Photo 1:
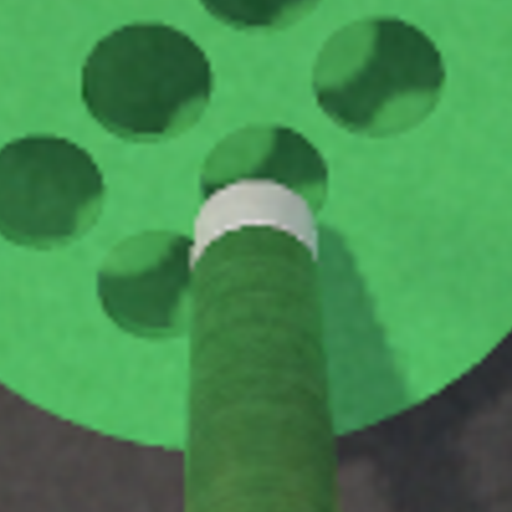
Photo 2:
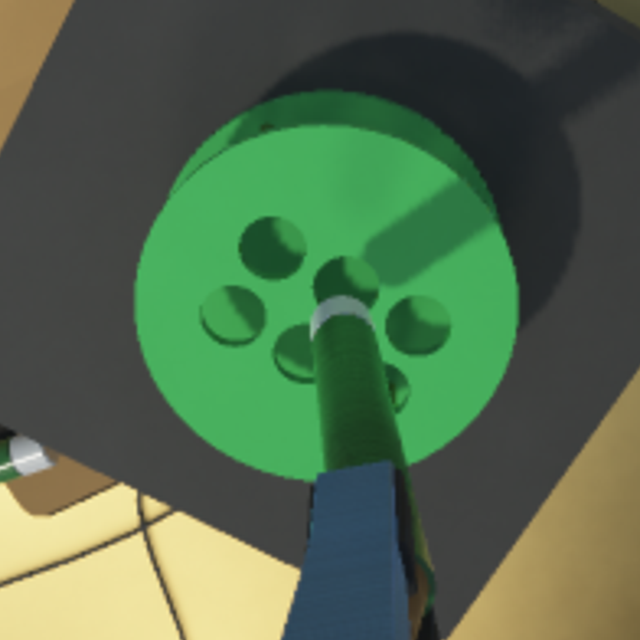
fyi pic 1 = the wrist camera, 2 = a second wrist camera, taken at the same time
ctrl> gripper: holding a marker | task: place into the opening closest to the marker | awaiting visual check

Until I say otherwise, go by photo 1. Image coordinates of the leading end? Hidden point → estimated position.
(254, 230)

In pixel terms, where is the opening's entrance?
(264, 183)

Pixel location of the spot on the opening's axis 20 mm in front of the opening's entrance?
(261, 231)

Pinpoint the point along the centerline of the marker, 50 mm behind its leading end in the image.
(259, 430)

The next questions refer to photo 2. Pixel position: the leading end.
(341, 324)

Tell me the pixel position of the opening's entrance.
(346, 287)

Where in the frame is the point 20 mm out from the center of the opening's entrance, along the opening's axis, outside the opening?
(344, 316)

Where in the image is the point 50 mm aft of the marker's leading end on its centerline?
(354, 403)

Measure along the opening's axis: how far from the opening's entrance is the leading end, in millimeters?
22.8 mm

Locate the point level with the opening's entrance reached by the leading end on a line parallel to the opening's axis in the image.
(343, 291)

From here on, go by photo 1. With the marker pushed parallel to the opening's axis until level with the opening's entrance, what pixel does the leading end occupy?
(259, 176)

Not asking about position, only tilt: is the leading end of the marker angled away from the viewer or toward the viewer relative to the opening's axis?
Toward

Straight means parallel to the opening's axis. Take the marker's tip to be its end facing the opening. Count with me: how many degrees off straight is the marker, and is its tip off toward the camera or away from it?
5 degrees, toward the camera.

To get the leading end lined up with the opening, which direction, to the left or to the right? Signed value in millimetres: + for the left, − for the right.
-0.8

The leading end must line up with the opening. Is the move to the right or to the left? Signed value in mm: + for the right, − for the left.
0.8

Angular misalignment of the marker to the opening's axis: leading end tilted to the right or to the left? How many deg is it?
Left, 2 degrees

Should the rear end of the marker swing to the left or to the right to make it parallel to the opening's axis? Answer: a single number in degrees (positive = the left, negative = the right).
2

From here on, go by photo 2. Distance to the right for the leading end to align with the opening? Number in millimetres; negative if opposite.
0.9

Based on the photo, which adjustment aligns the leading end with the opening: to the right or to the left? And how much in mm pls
Right, 0.9 mm
